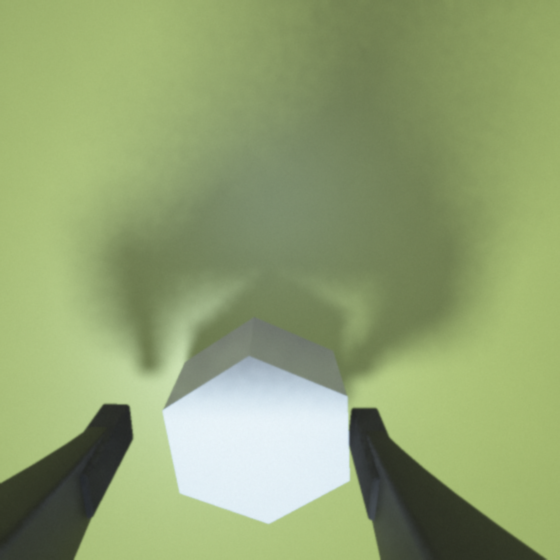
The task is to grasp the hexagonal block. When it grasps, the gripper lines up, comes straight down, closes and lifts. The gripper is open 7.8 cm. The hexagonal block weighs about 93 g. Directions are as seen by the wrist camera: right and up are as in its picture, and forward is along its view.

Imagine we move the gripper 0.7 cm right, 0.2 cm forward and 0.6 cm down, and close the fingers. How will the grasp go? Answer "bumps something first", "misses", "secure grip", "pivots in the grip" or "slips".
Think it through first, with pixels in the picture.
Open fingertips: [153, 435] and [366, 437]
Their height above the table: 2.4 cm
Way in: clear.
The fingers overlap it by 0.7 cm from their tips.
Width at the pads: 6.3 cm
Once gripped, the pads press on it about 5° from head-on.
Weight: about 93 g
Center of mass: [261, 417], 0.2 cm horizontally from the middle of where it's gripped
The pads can hold that.
Answer: secure grip

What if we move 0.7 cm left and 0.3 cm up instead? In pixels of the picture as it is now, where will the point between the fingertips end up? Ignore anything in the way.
[223, 414]
